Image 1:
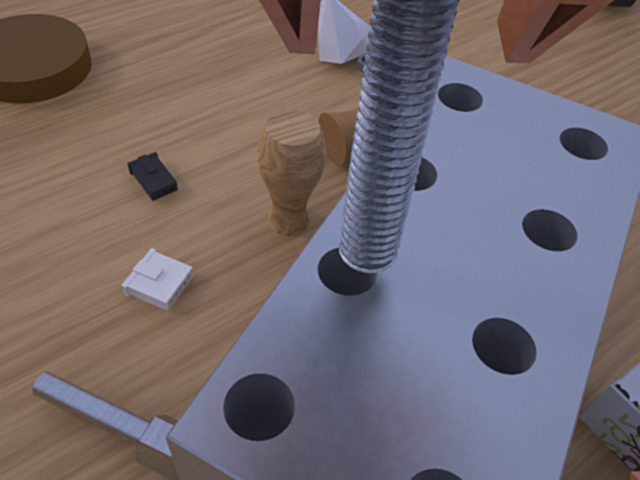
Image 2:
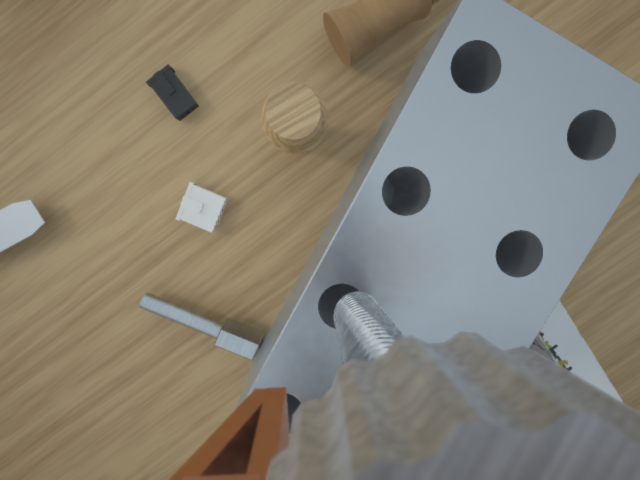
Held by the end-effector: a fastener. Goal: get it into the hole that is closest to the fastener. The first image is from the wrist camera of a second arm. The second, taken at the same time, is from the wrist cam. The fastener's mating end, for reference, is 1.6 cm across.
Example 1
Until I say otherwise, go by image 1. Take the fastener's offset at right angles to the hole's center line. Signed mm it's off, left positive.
-4.4 mm
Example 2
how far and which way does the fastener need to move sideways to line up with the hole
4.4 mm left
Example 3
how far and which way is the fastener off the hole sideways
4.4 mm right
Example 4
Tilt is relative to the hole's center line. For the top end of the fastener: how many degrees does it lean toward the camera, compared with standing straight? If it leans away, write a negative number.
-4°
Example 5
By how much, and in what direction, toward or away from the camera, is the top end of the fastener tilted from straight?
4° away from the camera
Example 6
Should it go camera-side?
Yes.
